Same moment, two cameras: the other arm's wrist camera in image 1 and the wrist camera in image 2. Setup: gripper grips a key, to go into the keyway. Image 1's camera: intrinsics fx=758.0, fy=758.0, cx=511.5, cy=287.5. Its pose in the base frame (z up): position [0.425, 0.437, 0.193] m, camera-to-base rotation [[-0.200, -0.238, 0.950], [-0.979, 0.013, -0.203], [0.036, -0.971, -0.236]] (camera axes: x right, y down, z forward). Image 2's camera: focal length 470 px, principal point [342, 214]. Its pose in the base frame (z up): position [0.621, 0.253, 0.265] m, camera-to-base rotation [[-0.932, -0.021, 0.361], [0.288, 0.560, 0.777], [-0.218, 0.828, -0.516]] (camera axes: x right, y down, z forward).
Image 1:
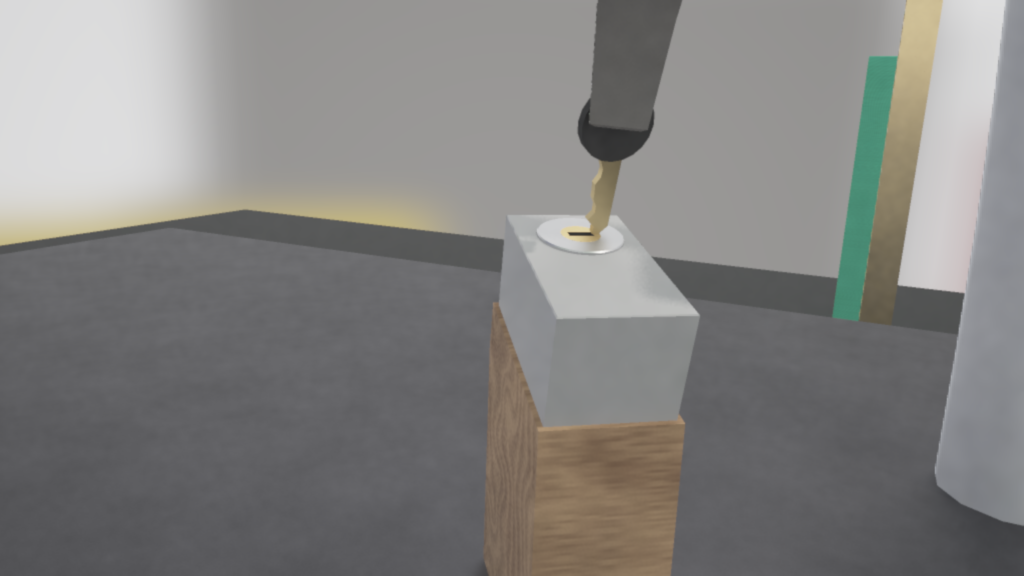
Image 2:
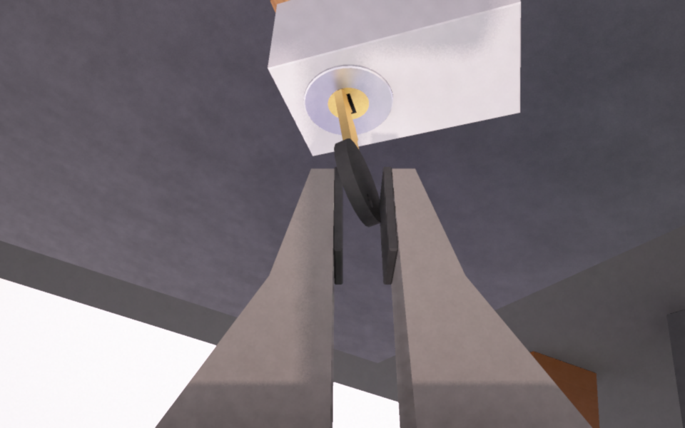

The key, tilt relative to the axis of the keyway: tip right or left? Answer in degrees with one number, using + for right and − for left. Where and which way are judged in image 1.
-3

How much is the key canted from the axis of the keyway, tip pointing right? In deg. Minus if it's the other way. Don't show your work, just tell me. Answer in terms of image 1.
-3

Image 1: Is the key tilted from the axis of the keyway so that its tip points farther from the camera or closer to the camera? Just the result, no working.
farther

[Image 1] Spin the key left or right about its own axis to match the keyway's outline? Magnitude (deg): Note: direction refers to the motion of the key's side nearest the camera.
7° left

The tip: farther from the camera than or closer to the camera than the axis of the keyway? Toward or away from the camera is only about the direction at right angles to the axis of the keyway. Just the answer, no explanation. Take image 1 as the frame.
farther

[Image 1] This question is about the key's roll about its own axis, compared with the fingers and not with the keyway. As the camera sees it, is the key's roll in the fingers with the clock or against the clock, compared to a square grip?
against the clock

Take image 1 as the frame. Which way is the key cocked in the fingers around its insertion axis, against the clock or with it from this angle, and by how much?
Against the clock, 24°

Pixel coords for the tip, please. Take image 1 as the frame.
[594, 232]

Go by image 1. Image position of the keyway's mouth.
[580, 234]

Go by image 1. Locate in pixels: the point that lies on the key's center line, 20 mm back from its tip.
[604, 181]

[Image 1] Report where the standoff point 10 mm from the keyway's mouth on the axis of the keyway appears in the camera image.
[584, 207]

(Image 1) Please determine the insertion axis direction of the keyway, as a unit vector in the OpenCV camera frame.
[-0.08, 0.89, 0.45]

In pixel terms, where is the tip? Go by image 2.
[341, 94]

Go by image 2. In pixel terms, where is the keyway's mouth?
[348, 104]

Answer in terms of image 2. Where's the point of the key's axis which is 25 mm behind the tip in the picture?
[351, 144]

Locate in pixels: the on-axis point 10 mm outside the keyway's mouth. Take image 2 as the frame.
[348, 124]

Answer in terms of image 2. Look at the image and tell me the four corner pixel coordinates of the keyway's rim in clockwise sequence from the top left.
[339, 95], [349, 93], [356, 112], [347, 114]

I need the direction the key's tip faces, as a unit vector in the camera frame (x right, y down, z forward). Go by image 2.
[-0.13, -0.77, 0.62]

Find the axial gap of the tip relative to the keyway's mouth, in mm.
0.3

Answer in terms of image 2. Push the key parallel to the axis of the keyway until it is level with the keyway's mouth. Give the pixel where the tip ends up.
[341, 93]

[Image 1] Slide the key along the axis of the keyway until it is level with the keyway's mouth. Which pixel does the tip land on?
[593, 232]
